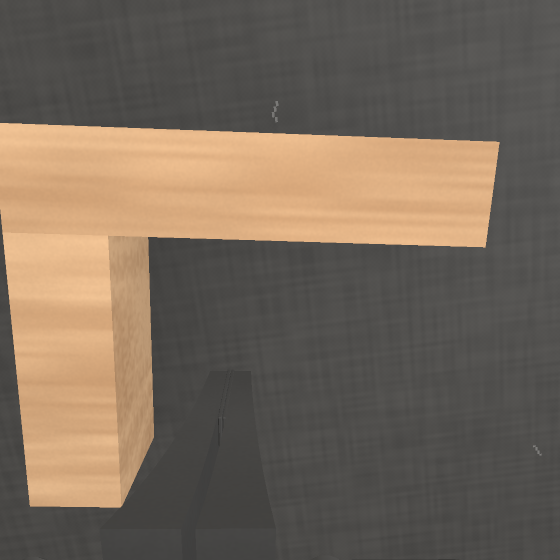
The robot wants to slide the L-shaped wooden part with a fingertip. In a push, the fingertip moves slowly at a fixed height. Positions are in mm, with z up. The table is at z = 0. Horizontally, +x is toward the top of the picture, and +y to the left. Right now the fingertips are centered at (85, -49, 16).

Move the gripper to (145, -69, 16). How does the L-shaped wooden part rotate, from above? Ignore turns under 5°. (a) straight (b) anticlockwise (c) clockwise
b

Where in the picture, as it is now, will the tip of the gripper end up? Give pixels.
(309, 166)

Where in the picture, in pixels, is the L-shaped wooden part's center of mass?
(186, 255)

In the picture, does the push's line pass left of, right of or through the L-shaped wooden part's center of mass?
Right of it

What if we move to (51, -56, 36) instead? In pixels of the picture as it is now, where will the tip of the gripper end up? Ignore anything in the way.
(258, 555)

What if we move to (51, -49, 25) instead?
(231, 521)

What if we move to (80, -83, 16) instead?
(355, 405)

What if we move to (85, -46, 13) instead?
(221, 388)
